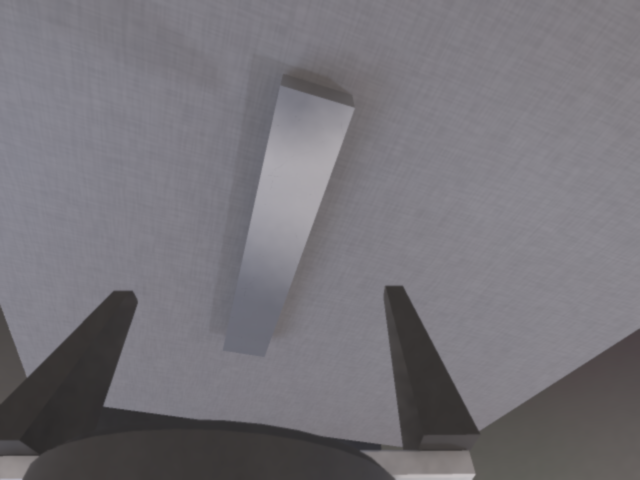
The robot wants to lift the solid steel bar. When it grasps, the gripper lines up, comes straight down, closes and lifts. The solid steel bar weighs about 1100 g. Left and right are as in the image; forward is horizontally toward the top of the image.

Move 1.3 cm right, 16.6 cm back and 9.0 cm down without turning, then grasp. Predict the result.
A finger hits the solid steel bar on the way in.

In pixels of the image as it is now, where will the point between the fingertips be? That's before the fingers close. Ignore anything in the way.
(307, 339)
